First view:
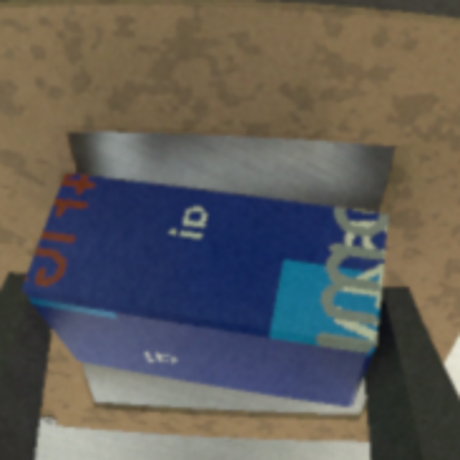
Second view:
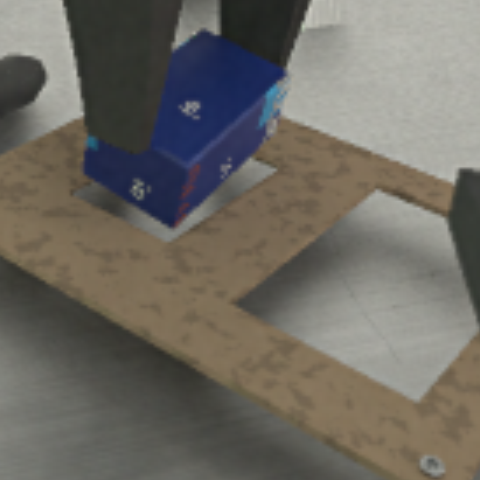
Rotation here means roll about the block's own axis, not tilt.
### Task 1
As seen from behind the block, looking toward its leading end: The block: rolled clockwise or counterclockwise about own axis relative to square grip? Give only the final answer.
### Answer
Counterclockwise
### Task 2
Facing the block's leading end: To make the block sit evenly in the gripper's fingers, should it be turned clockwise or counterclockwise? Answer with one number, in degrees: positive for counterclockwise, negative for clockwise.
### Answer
6.7
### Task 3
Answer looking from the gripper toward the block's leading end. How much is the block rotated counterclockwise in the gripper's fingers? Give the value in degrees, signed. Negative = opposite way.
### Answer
6.7
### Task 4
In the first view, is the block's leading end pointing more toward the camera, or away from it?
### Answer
Away
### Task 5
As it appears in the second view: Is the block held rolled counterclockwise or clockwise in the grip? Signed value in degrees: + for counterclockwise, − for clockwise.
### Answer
6.7
